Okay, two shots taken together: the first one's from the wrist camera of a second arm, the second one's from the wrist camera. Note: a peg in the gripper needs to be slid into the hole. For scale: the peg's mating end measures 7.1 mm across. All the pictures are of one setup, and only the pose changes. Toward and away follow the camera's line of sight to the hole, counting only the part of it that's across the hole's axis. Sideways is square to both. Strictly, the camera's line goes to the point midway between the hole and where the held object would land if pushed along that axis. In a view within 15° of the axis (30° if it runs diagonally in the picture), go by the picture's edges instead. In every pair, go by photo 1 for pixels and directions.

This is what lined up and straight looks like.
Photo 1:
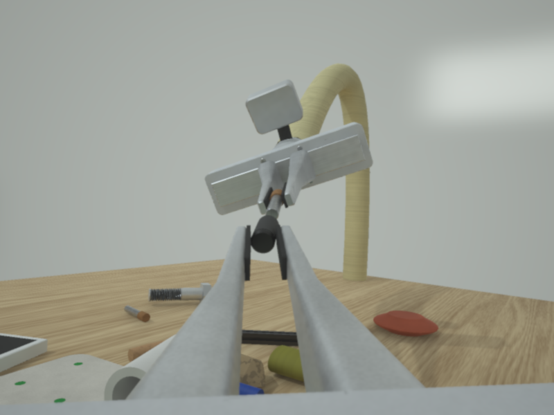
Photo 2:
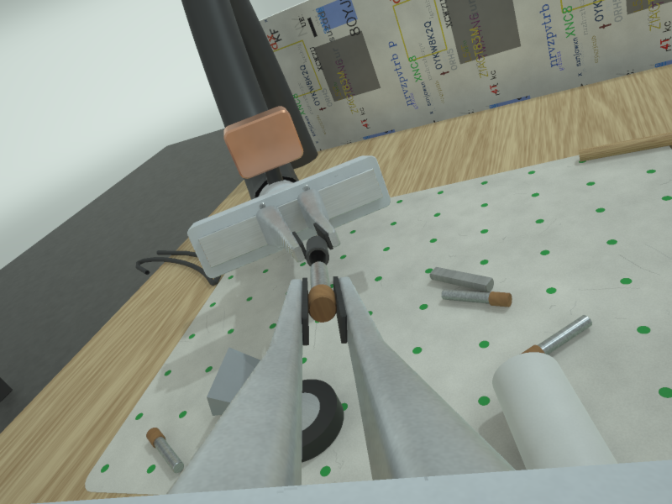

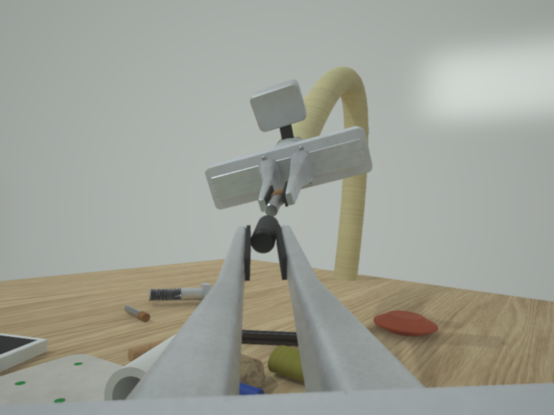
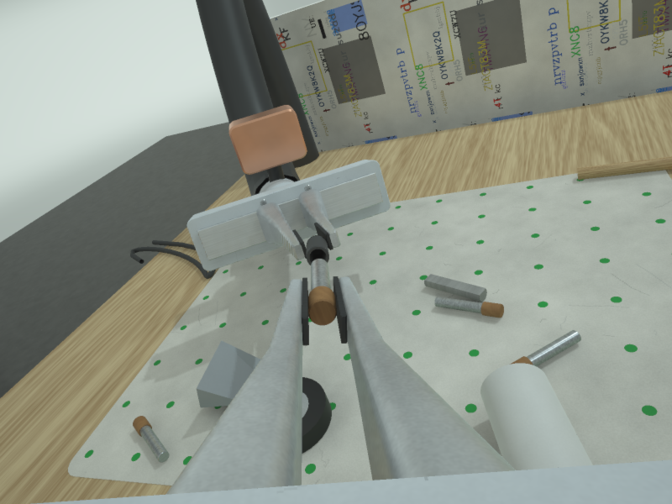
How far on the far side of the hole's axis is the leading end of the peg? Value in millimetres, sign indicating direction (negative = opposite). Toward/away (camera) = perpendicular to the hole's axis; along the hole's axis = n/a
-1.3
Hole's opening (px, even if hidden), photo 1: [268, 225]

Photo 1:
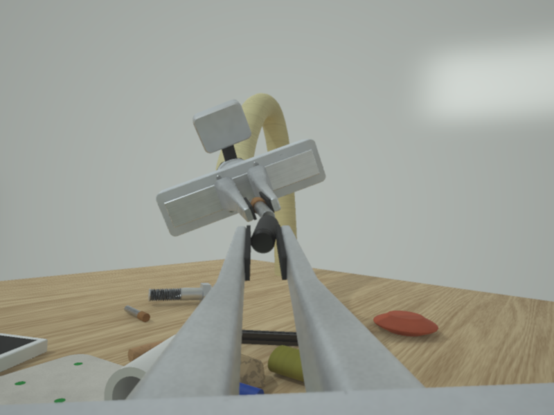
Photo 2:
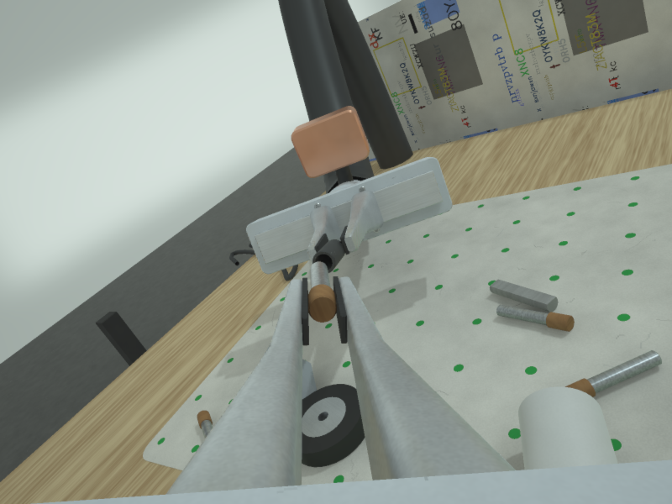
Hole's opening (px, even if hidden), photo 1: [268, 225]

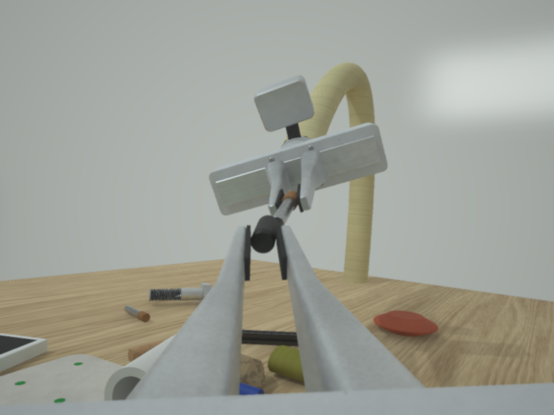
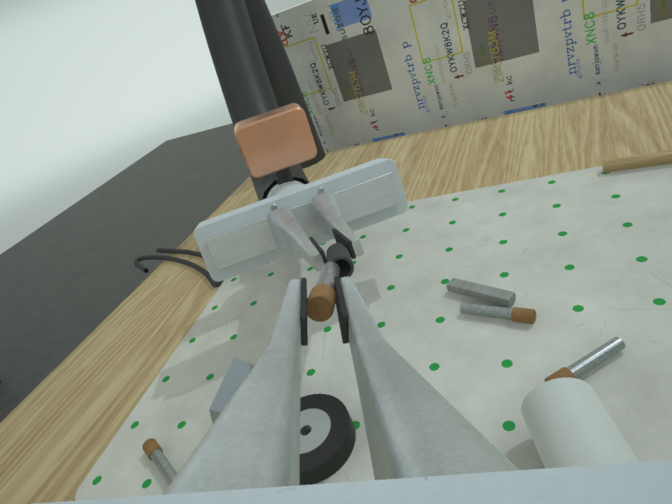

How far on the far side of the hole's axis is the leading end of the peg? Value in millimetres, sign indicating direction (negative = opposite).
-2.1
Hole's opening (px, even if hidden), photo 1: [268, 225]

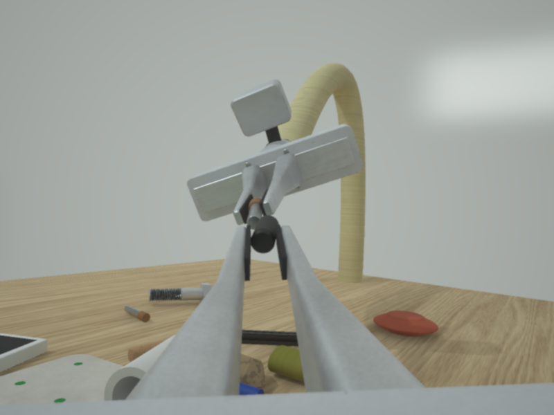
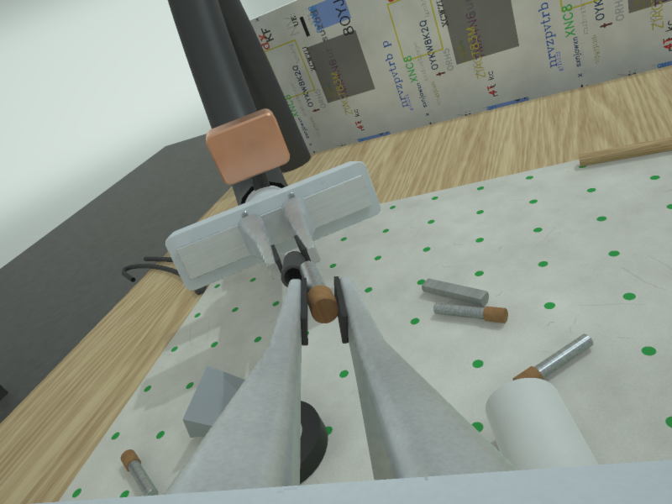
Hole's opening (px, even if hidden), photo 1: [268, 225]

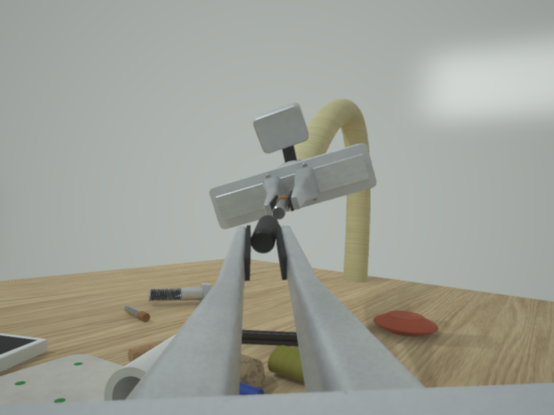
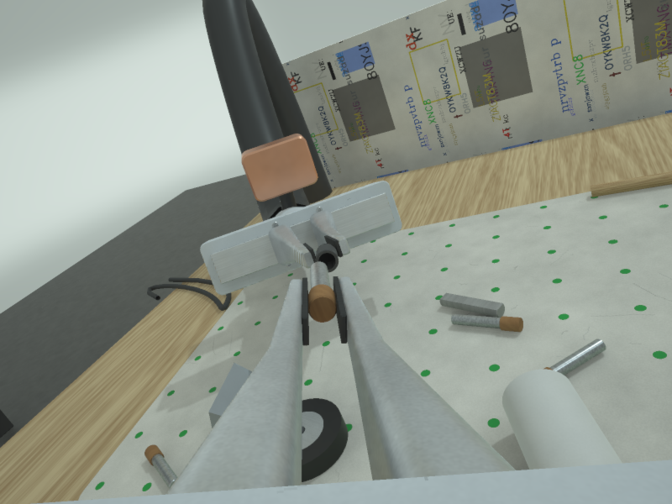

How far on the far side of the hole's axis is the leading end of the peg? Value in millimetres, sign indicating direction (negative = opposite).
-1.8
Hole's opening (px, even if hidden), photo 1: [268, 225]
